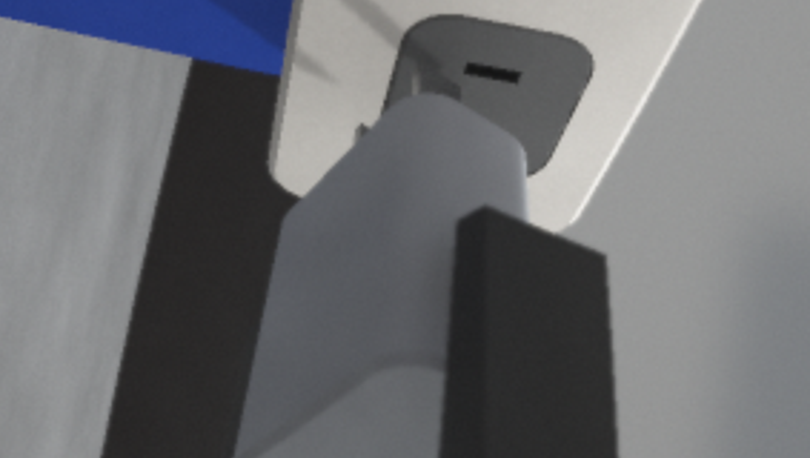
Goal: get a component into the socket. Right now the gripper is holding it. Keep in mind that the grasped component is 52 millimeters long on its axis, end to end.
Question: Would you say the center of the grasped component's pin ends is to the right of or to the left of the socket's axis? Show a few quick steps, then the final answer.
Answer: Leading end at (407, 107), socket at (480, 105)
Gap along the axis ≈ 1.6 mm
Pushed straight in, it lands at (407, 97)
Its miss has a component of 72.6 px to the left
Scale that way ≈ 7.73 px/mm
Offset = 72.6 / 7.73 = 9.4 mm
=> left
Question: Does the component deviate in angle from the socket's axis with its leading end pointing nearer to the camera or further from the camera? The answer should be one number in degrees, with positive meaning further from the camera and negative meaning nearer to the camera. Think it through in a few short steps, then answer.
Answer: If it were straight, the component would be seen about 50° from end-on
It's seen about 38° from end-on
Its rear end leans 50 - 38 = 12° nearer to the camera, so its leading end points further from the camera
=> +12
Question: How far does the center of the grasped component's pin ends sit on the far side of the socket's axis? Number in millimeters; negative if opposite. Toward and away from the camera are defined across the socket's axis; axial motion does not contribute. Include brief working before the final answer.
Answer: Leading end at (407, 107), socket at (480, 105)
Gap along the axis ≈ 1.6 mm
Pushed straight in, it lands at (407, 97)
Its miss has a component of 2.5 px nearer to the camera
Scale that way ≈ 5.05 px/mm
Offset = 2.5 / 5.05 = 0.5 mm
=> -0.5
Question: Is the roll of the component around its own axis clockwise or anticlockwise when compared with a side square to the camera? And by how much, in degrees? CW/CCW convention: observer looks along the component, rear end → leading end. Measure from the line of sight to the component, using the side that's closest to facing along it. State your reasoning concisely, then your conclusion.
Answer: Across its leading end, its midline runs from (387, 94) to (426, 119)
Square to the camera, that would run from (382, 105) to (431, 109)
So it's rolled about 33° clockwise
=> clockwise, 33°
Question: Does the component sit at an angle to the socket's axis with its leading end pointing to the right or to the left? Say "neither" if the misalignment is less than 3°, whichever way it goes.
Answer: neither
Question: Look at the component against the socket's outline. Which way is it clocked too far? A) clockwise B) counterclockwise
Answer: A
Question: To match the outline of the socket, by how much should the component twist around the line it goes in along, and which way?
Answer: Anticlockwise, 25°.
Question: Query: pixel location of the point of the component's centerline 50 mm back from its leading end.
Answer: (377, 442)
